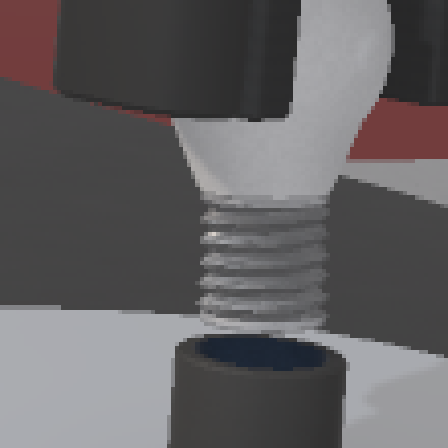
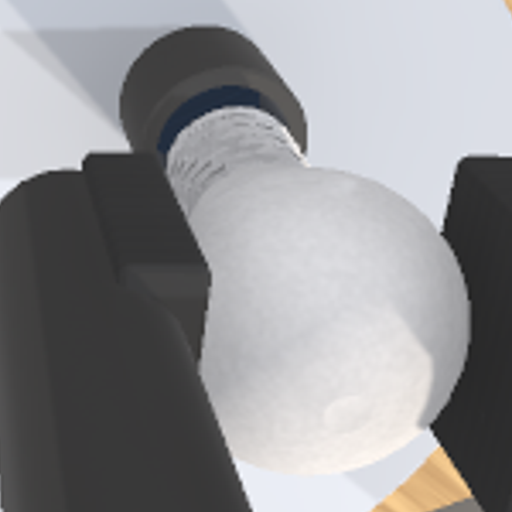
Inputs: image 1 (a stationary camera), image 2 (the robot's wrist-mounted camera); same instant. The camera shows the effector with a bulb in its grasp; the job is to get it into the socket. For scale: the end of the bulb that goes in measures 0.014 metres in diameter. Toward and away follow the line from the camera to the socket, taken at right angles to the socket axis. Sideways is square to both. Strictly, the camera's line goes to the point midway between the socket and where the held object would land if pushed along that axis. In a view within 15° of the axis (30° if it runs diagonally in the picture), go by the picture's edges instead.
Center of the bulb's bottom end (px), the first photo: (262, 321)
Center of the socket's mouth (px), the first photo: (261, 352)
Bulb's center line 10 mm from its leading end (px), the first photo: (264, 227)
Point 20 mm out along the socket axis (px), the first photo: (275, 165)
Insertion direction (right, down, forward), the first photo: [-0.07, 1.00, 0.03]
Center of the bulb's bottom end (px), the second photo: (228, 163)
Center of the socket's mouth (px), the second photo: (223, 149)
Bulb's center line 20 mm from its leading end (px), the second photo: (274, 260)
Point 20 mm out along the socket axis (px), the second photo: (268, 230)
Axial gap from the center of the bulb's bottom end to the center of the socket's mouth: 3.2 mm
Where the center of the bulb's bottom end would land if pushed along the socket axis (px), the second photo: (222, 151)
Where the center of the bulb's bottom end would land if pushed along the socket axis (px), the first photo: (259, 351)
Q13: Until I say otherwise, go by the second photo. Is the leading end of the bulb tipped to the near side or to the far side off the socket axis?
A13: Near side
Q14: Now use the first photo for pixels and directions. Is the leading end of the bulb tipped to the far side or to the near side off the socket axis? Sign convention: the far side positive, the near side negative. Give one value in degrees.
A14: -2
